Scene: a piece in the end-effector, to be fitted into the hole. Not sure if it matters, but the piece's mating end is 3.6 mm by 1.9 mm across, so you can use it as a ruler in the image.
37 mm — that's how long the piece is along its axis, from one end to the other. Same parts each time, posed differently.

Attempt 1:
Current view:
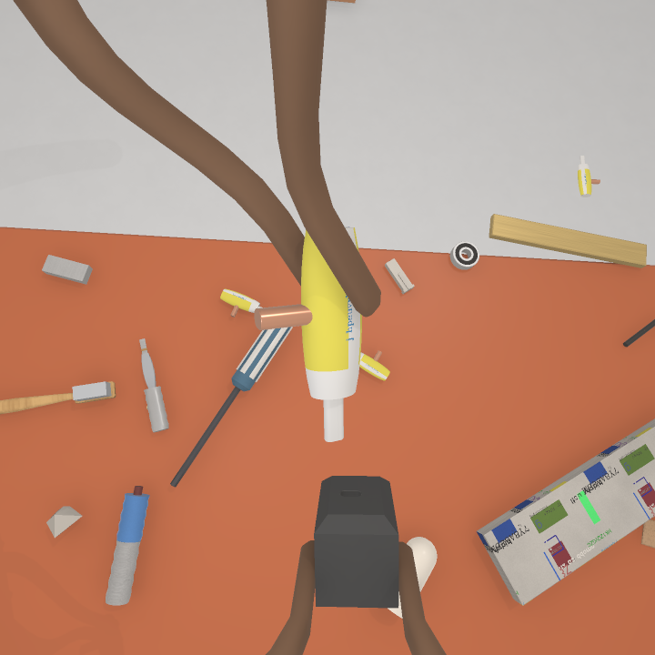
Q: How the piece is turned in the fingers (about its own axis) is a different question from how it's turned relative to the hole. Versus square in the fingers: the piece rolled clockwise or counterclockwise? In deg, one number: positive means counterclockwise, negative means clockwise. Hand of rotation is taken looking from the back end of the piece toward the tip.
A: -17
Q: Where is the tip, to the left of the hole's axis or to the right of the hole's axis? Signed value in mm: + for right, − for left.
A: -2.9
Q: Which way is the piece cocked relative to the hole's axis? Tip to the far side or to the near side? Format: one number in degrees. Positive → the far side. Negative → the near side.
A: 6
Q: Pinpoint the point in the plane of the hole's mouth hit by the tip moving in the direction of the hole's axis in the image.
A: [335, 507]

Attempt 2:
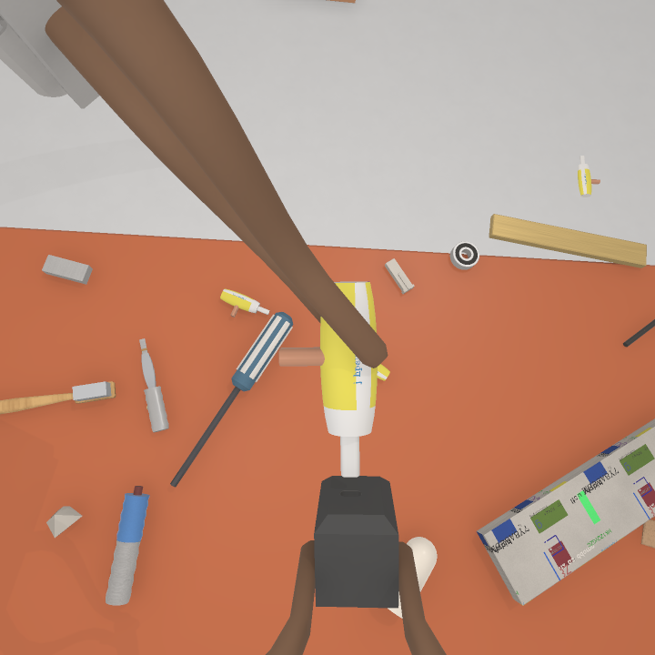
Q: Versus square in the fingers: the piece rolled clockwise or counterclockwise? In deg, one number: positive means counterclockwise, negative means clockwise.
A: -20
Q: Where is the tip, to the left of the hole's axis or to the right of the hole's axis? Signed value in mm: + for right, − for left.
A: 0.0
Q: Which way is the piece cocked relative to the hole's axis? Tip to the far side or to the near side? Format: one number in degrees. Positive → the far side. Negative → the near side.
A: 0
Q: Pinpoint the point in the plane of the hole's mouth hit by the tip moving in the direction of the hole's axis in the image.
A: [350, 493]

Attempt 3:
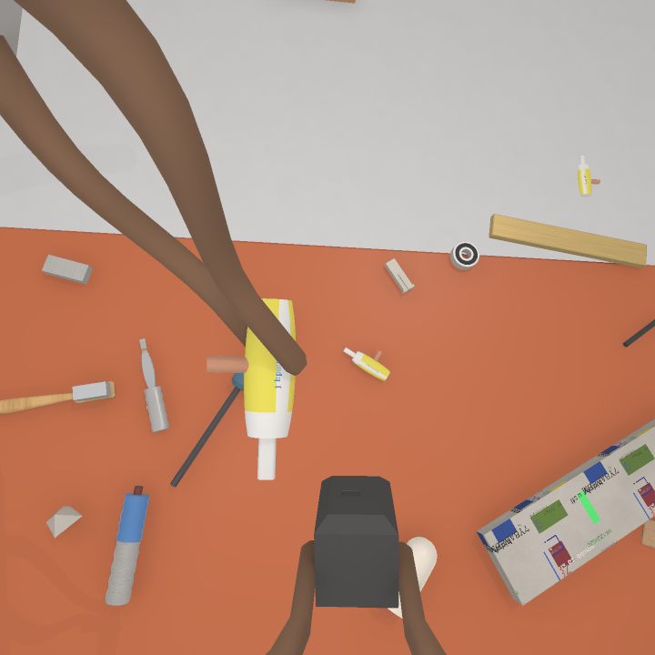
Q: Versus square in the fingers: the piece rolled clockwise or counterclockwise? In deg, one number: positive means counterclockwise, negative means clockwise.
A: -28
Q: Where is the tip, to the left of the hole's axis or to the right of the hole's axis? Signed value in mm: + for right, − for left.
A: -16.6
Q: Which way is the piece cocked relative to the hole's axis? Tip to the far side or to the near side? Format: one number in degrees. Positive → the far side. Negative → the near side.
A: -10
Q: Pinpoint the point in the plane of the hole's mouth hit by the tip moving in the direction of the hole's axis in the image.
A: [266, 480]

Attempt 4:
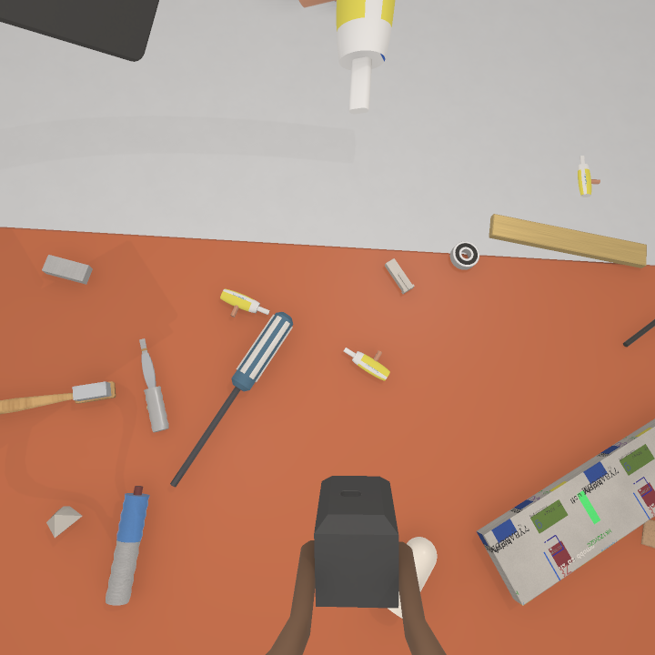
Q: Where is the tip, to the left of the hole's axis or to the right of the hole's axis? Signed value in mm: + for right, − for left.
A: 2.2
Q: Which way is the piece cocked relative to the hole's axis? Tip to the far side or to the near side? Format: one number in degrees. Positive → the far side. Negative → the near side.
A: -9
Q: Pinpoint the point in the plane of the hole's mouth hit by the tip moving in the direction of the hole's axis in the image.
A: [362, 493]

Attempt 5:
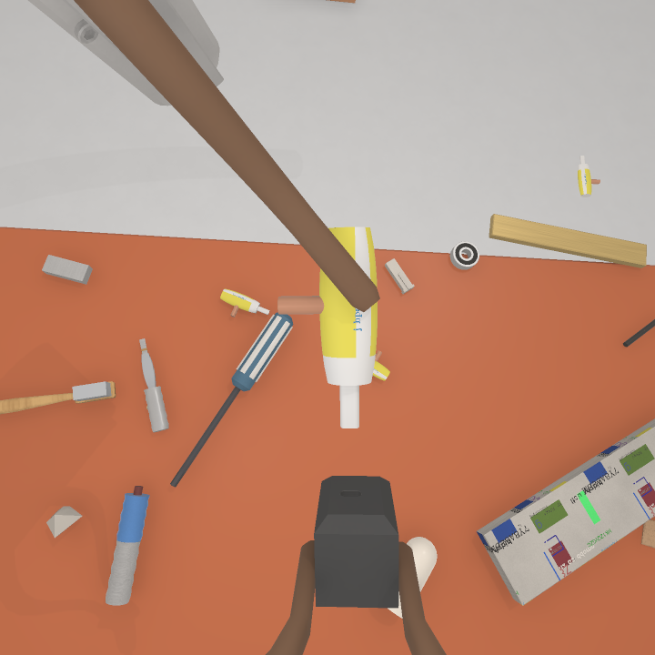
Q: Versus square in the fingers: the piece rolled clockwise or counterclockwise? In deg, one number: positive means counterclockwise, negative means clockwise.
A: 0
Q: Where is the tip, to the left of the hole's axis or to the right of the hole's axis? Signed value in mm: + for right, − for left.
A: 0.0
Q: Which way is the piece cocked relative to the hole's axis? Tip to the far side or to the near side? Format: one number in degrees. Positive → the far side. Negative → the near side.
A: 0
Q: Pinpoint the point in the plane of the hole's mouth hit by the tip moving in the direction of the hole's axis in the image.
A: [350, 493]

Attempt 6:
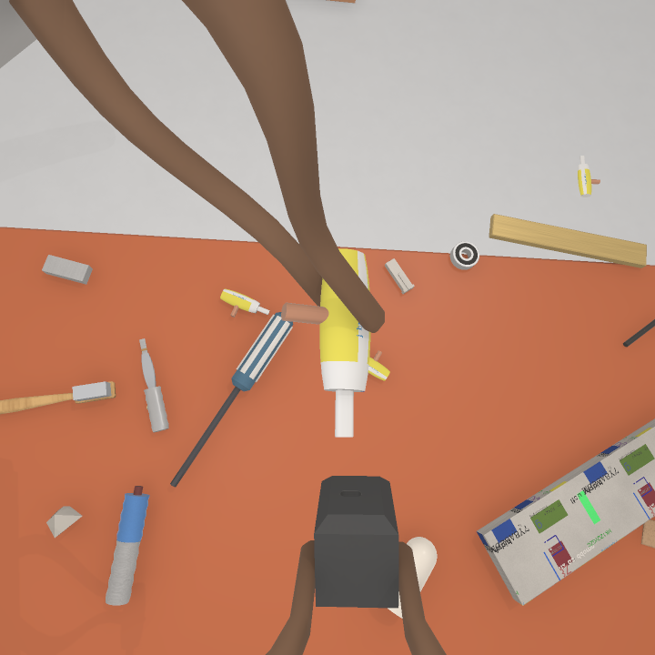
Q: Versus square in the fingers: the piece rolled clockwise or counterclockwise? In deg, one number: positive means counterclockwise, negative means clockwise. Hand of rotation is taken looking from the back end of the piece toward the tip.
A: -18
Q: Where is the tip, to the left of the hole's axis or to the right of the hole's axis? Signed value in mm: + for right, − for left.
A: -1.1
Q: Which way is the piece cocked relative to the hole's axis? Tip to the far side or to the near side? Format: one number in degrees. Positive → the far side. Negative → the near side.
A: -21
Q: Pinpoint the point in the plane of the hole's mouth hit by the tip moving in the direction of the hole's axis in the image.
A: [344, 493]

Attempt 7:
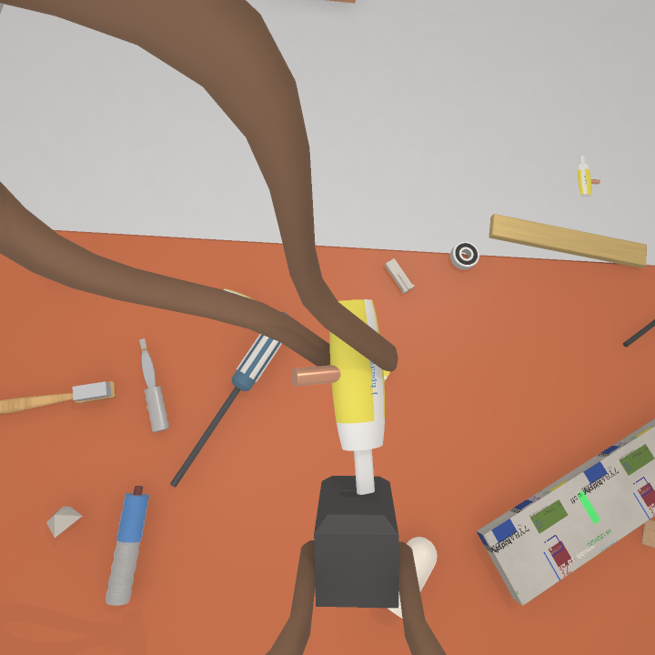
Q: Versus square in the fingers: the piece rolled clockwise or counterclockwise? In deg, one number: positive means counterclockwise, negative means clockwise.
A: -27
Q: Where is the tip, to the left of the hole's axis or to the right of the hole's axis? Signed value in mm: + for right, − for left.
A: 2.9
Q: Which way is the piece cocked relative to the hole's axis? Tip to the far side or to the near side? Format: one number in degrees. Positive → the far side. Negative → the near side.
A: -9
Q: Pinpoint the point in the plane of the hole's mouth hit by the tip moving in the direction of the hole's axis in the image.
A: [365, 493]

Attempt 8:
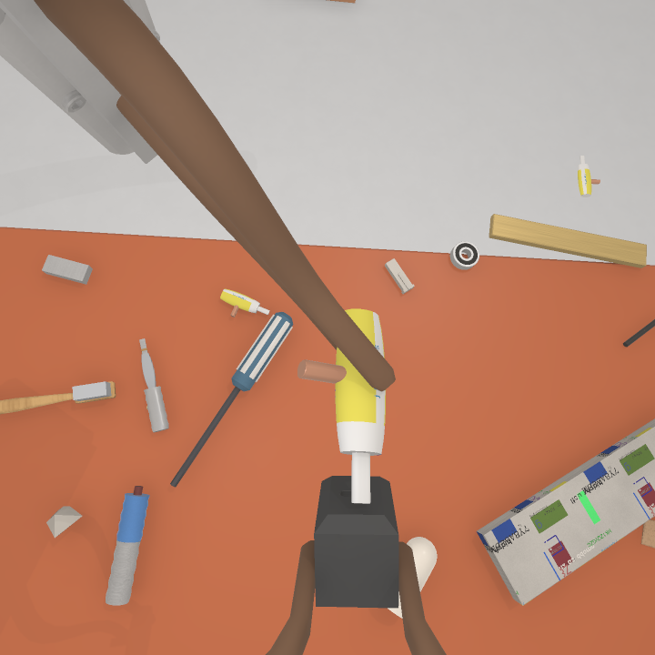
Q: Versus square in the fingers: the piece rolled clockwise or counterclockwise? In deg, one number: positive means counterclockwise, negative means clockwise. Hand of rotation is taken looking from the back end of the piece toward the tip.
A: 13
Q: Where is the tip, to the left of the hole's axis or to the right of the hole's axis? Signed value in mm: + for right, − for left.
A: 1.9
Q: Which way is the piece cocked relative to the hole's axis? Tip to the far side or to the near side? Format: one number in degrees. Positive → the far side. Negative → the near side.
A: -30
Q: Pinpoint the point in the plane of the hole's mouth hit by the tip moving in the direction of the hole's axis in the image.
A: [361, 509]
